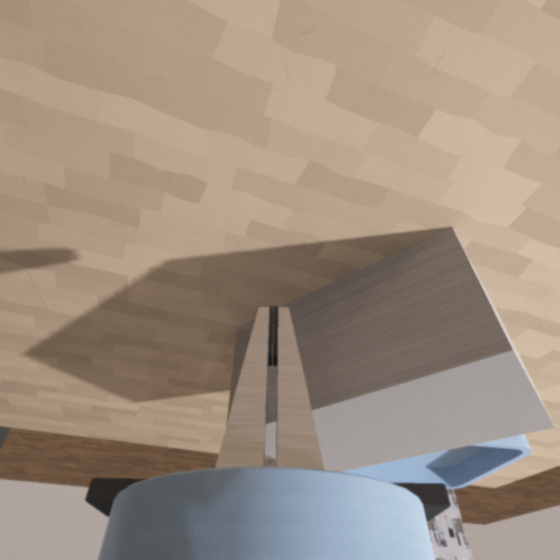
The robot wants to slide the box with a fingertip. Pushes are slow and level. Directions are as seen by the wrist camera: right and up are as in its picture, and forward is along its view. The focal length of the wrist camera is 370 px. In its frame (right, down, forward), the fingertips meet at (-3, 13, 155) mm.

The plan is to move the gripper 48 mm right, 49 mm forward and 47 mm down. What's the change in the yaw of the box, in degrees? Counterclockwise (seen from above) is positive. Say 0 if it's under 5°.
0
